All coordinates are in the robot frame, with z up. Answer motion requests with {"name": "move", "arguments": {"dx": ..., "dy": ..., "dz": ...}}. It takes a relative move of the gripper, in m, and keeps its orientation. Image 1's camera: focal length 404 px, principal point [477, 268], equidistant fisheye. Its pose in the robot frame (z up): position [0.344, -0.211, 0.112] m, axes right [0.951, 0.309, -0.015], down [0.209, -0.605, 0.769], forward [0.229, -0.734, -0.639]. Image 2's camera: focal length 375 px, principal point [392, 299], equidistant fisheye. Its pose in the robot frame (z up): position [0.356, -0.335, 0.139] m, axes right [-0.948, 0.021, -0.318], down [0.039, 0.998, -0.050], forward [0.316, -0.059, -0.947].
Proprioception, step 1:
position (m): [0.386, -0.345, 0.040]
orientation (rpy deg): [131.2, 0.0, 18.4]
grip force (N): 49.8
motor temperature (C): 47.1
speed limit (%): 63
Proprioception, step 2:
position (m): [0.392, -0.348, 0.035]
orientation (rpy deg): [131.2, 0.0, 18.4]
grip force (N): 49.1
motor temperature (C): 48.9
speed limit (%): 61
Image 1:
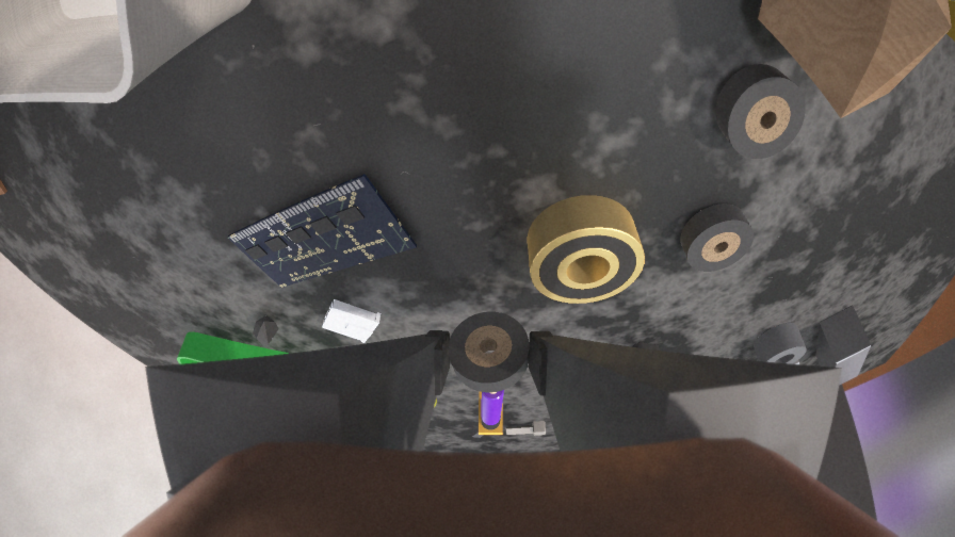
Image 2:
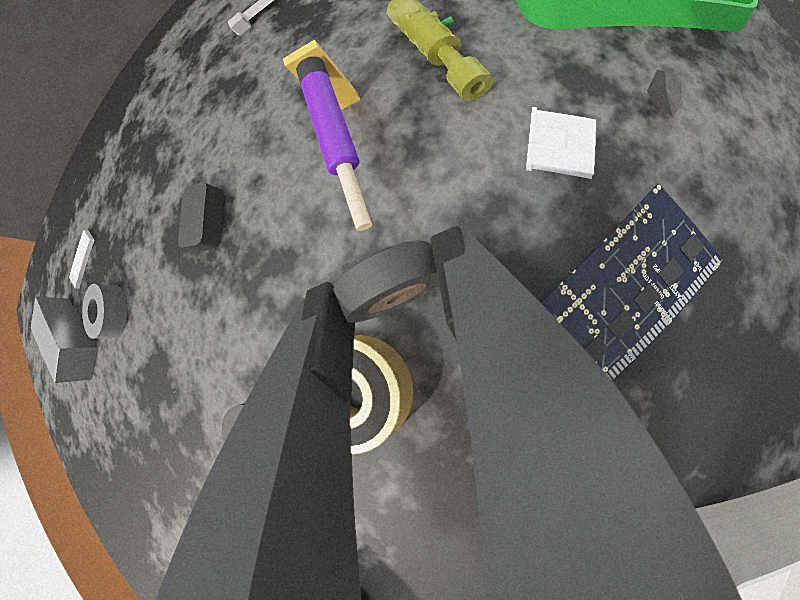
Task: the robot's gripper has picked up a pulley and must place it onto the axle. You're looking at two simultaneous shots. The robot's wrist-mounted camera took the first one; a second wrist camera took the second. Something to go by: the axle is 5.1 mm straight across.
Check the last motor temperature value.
48.9 C
